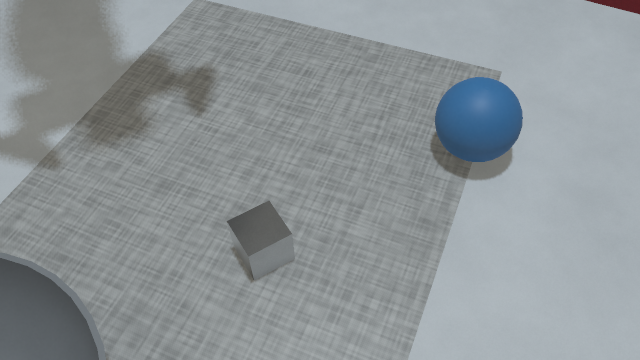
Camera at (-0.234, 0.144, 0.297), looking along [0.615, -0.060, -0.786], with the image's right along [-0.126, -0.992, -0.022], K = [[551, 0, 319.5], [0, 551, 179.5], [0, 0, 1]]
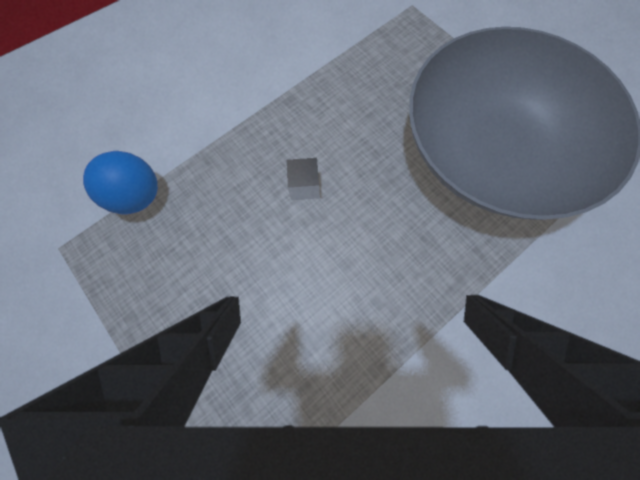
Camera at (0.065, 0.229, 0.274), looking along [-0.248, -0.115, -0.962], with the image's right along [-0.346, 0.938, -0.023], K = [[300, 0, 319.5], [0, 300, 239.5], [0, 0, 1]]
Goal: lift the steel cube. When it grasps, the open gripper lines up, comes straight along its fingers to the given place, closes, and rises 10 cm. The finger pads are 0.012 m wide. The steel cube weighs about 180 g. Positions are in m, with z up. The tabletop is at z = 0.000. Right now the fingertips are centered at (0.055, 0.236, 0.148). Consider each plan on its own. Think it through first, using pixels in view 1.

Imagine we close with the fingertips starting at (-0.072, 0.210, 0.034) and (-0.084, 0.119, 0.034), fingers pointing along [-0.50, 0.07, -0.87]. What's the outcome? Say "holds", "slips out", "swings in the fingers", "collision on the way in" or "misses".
Open fingertips: (175, 261) and (340, 260)
Their height above the table: 0.034 m
Way in: clear.
Between the pads: nothing. They close 0.004 m to the side of it.
Answer: misses

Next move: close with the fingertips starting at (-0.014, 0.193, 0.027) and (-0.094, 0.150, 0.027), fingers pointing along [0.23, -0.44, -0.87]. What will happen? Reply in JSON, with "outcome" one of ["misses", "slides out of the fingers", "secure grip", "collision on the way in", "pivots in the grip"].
Open fingertips: (208, 181) and (286, 289)
Their height above the table: 0.027 m
Way in: clear.
The fingers overlap it by 0.005 m from their tips.
Width at the pads: 0.028 m
Once gripped, the pads press on it about 5° from head-on.
Weight: about 180 g
Center of mass: (261, 240)
The pads can hold that.
Answer: {"outcome": "secure grip"}

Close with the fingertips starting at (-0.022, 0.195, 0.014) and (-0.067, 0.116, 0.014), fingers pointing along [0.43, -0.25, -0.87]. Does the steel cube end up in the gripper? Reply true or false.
Open fingertips: (208, 205) and (341, 251)
Their height above the table: 0.014 m
Way in: clear.
The fingers overlap it by 0.020 m from their tips.
Width at the pads: 0.039 m
Once gripped, the pads press on it head-on.
Weight: about 180 g
Center of mass: (261, 240)
The pads can hold that.
Answer: true

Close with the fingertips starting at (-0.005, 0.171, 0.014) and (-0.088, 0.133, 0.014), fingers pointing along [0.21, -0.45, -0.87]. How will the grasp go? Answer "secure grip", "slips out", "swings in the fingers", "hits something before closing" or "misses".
Open fingertips: (245, 180) and (317, 285)
Their height above the table: 0.014 m
Way in: clear.
The fingers overlap it by 0.021 m from their tips.
Width at the pads: 0.027 m
Once gripped, the pads press on it head-on.
Weight: about 180 g
Center of mass: (261, 240)
The pads can hold that.
Answer: secure grip

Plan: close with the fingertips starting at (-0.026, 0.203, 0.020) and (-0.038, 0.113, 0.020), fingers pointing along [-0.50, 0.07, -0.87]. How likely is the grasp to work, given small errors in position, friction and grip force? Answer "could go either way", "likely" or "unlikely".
Open fingertips: (193, 206) and (340, 204)
Their height above the table: 0.020 m
Way in: clear.
The fingers overlap it by 0.006 m from their tips.
They only catch its edge, so the first finger pushes it aside.
Answer: unlikely

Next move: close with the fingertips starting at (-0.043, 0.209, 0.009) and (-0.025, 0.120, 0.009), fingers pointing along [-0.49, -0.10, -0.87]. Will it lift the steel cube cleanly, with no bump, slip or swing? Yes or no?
Open fingertips: (186, 239) and (326, 199)
Their height above the table: 0.009 m
Way in: clear.
The fingers overlap it by 0.005 m from their tips.
They meet a corner or a slope.
That's too steep for friction to hold.
Answer: No
